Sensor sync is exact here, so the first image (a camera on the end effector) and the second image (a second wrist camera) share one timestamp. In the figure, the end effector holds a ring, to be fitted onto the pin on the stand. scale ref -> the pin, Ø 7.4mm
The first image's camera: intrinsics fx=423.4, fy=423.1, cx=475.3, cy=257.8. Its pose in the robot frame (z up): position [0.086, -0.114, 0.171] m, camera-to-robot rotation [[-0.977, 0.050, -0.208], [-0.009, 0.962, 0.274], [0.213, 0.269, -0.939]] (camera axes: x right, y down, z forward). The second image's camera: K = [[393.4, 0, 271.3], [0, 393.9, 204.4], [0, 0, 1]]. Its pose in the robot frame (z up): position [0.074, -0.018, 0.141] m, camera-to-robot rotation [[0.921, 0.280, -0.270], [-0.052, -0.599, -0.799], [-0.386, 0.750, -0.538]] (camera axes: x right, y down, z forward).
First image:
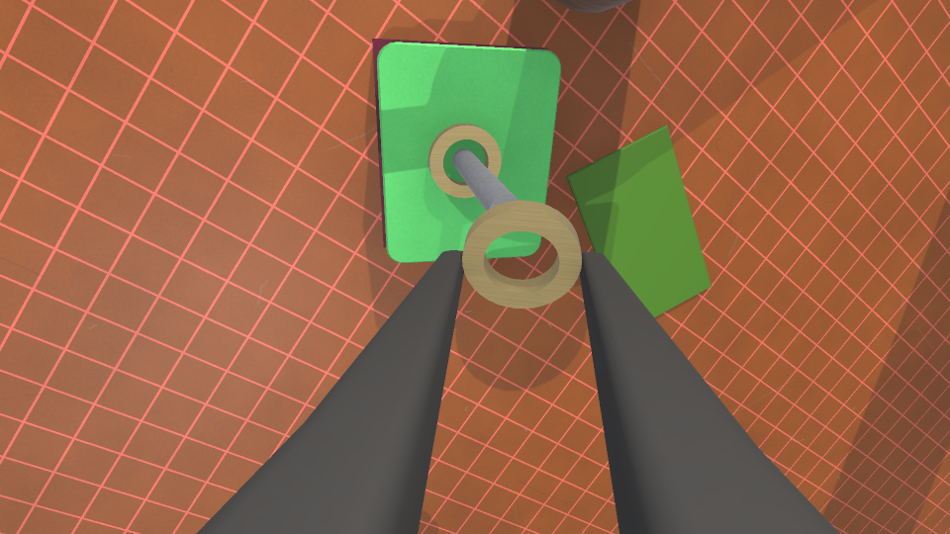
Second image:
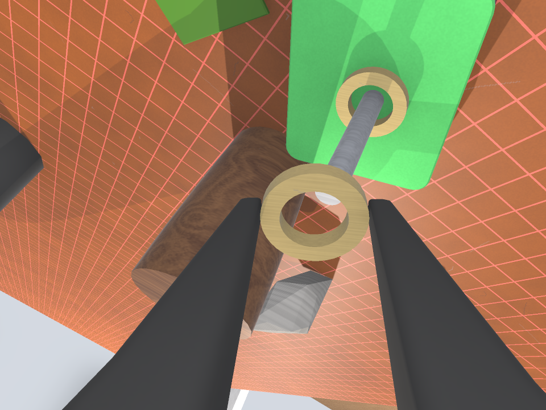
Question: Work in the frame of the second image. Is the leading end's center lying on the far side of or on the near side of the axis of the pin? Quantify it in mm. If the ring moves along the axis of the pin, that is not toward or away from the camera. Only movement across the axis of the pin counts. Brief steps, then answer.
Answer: The second image: leading end at (314, 208), pin at (328, 194)
The first image: leading end at (521, 250), pin at (505, 210)
Let g be the gap along the axis, d the offset away from the second image's camera, and s the offset to the right in the second image
s ≈ -1.7 mm
In the second image it looks 4.4 mm out along the axis: 0.68 g + 0.73 d + 0.01 s = 4.4
In the first image it looks 8.6 mm out along the axis: 0.42 g - 0.53 d - 0.73 s = 8.6
Solving: g = 11.6 mm, d = -4.7 mm
So: 4.7 mm to the near side
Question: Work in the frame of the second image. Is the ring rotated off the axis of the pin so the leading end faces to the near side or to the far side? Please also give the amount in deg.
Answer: 14 deg to the far side
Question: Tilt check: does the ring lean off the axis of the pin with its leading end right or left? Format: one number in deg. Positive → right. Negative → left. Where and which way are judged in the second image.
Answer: -14
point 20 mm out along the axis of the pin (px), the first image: (534, 245)
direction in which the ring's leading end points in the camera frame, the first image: [0.10, -0.57, 0.82]
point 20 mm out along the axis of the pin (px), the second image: (302, 250)
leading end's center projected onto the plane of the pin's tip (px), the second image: (328, 178)
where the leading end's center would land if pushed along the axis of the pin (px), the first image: (506, 230)
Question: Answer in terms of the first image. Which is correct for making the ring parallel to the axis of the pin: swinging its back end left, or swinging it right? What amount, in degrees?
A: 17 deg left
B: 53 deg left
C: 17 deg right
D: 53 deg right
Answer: C
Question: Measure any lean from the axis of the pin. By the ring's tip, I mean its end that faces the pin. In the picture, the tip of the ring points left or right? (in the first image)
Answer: right
